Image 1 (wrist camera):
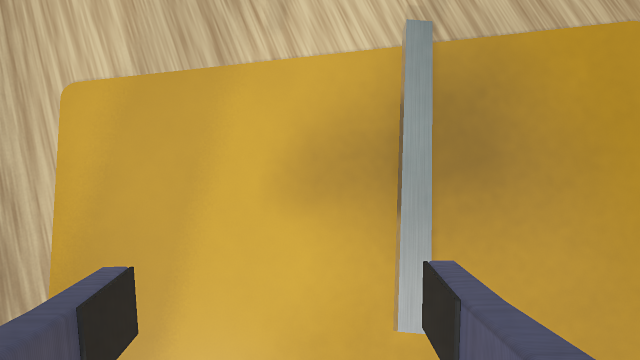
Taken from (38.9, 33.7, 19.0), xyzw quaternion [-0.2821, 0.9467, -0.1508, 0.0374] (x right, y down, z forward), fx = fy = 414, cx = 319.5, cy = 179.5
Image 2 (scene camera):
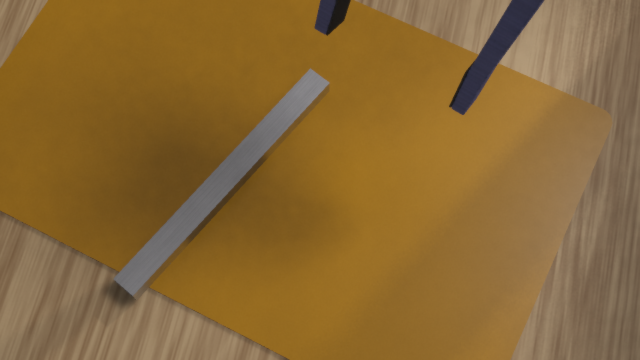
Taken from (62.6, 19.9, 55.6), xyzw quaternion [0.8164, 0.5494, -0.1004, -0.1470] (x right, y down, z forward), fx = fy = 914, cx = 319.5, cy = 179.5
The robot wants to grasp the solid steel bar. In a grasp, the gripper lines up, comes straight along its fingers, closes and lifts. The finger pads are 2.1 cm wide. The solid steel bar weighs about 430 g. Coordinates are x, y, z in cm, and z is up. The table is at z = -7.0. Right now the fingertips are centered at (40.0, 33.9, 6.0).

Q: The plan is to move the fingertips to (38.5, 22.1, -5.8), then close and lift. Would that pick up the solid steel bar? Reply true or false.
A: true

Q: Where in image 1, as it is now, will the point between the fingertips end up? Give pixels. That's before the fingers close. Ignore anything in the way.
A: (418, 158)

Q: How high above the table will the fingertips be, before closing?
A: 1.2 cm

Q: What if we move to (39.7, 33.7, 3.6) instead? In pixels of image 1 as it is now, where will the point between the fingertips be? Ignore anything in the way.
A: (296, 299)

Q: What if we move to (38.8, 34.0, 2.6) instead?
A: (312, 323)
